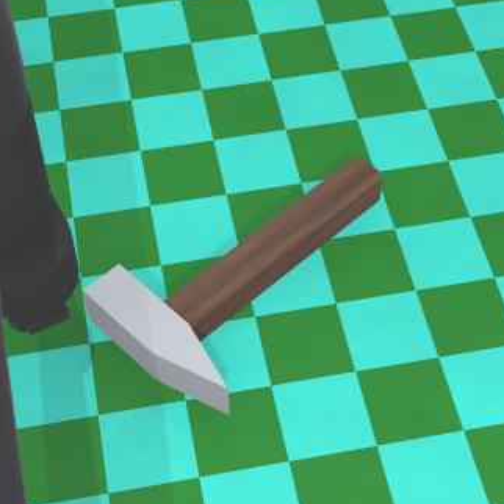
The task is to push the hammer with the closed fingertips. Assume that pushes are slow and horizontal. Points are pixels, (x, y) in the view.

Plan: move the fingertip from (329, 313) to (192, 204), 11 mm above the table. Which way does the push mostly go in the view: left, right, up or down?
left

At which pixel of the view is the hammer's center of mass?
(164, 325)

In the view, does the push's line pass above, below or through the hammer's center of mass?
Above it

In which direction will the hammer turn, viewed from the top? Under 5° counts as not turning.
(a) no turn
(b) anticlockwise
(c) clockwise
b
